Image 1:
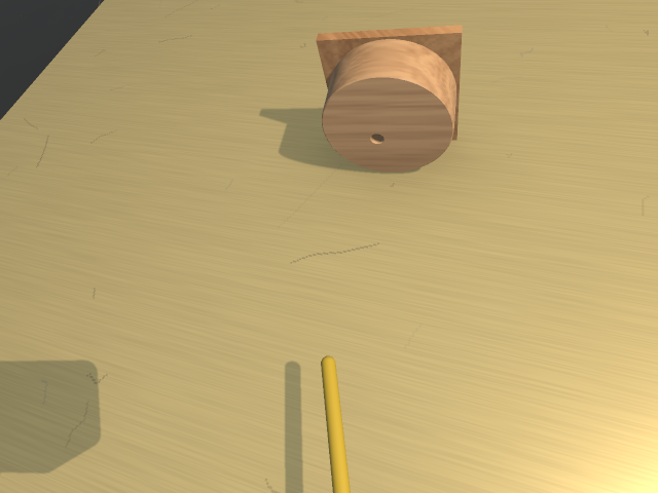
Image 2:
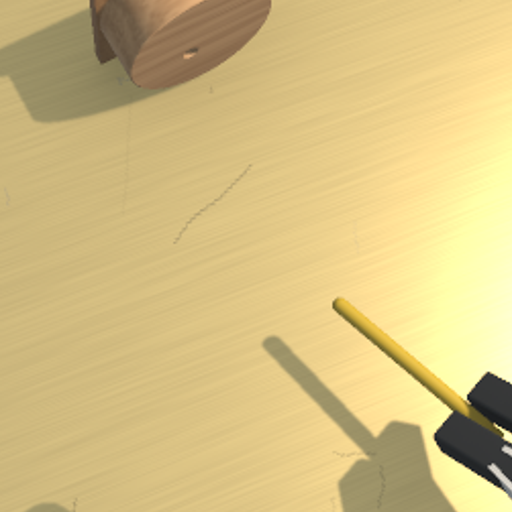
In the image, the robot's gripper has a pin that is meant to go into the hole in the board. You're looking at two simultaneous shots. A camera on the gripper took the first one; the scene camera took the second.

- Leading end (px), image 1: [327, 356]
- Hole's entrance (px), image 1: [377, 139]
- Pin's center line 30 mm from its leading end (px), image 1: [338, 465]
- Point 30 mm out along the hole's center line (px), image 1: [366, 202]
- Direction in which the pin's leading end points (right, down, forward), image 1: [-0.10, -0.78, 0.62]
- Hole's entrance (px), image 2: [190, 52]
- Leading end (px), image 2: [334, 300]
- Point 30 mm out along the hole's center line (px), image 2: [240, 132]
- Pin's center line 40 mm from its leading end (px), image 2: [449, 397]
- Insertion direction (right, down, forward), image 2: [-0.49, -0.80, 0.34]
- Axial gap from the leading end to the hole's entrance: 86.8 mm
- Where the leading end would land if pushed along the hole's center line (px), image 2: [181, 55]
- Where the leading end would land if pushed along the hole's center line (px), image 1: [368, 136]

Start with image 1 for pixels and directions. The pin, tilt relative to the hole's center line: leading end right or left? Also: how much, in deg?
Left, 15°

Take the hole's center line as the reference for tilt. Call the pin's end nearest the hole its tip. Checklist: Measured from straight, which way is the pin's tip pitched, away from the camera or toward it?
The tip is pitched 9° away from the camera.

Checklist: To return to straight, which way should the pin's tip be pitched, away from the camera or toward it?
The tip should be pitched 9° toward the camera.
